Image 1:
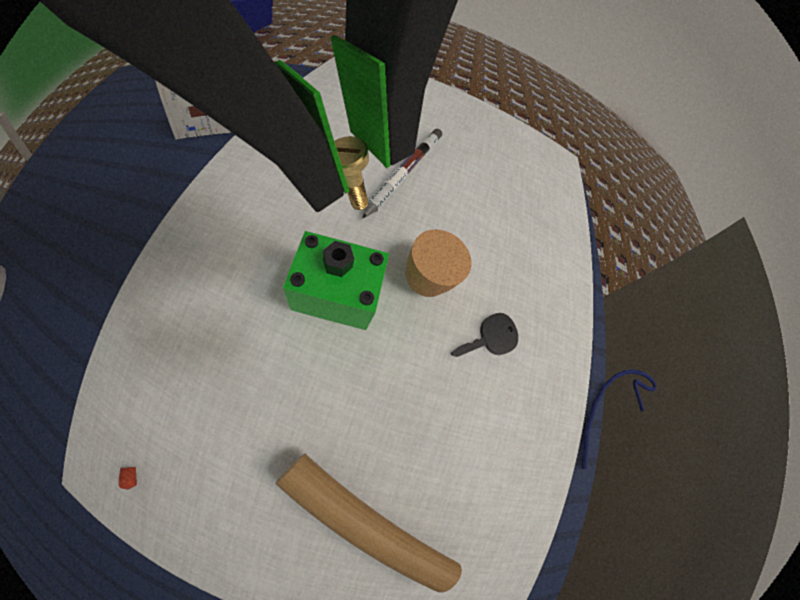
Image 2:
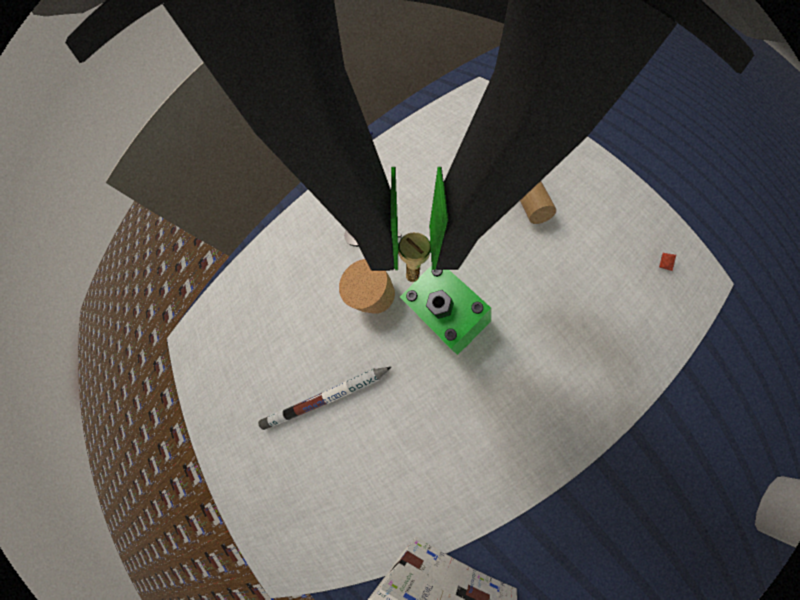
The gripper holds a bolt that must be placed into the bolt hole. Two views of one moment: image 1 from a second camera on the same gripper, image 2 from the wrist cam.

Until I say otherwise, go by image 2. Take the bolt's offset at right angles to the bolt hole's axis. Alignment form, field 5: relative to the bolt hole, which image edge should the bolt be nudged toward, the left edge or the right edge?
Right edge
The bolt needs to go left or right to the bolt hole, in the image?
Right
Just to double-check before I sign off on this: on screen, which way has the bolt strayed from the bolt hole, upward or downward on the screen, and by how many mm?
Upward, 2 mm
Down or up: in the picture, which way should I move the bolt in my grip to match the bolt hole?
down
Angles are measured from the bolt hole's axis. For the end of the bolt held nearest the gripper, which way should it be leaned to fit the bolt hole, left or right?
left
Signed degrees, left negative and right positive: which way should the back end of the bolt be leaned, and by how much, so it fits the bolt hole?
-17°
